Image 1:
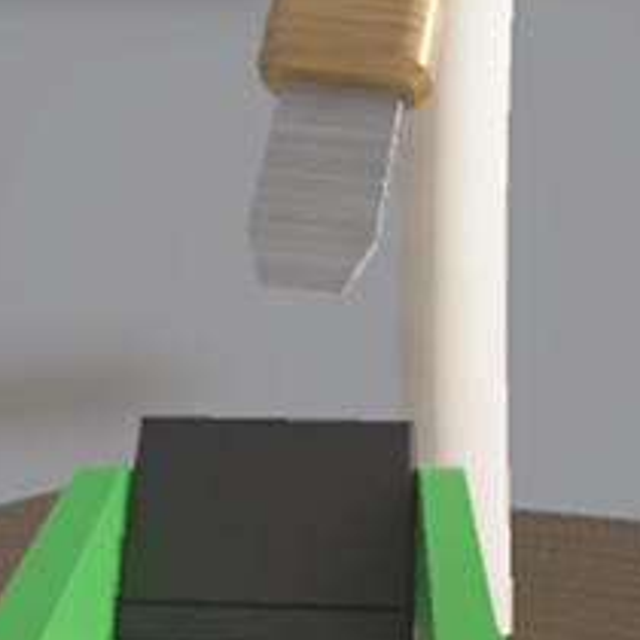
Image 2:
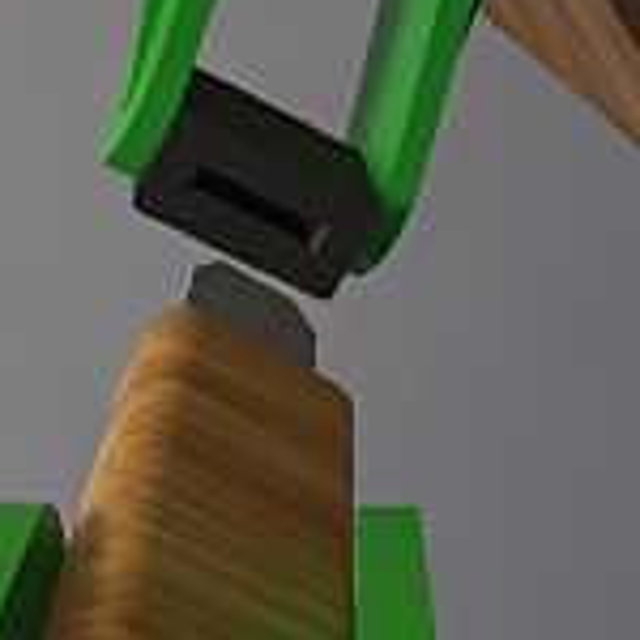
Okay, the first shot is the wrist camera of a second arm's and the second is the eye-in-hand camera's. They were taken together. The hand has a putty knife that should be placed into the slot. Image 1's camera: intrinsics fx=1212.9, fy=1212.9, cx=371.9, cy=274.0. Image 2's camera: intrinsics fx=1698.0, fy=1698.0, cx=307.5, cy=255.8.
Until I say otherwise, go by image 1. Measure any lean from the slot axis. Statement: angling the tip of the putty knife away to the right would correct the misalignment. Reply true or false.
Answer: true

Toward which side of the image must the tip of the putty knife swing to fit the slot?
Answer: Right

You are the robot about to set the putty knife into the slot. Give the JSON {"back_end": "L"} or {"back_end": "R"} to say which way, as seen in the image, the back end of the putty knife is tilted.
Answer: {"back_end": "R"}

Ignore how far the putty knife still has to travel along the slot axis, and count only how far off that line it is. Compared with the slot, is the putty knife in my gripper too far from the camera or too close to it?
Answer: It's too far from the camera.
